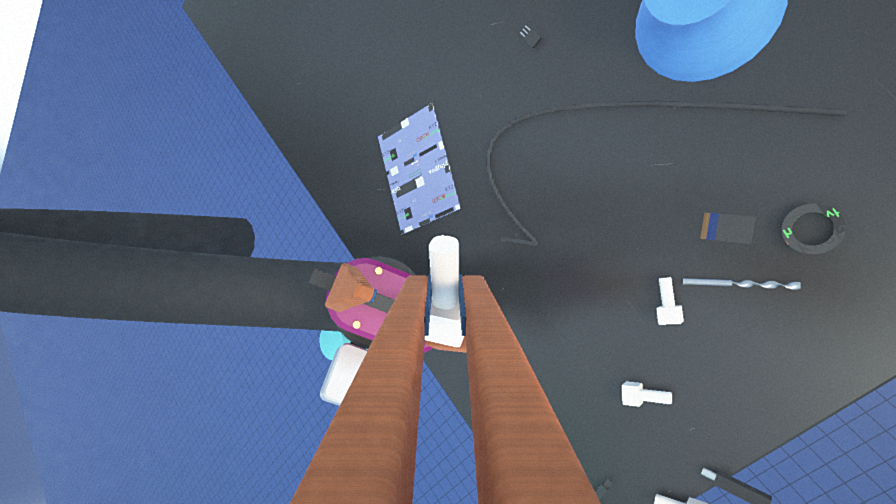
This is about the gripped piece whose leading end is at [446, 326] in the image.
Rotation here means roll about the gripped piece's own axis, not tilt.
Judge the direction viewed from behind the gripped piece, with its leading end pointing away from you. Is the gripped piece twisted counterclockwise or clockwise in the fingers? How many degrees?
18° clockwise
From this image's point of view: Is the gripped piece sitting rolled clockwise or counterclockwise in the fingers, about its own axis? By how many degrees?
18° clockwise
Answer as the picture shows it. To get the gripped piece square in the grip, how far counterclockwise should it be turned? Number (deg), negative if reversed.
+18
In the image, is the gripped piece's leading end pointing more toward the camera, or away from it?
away
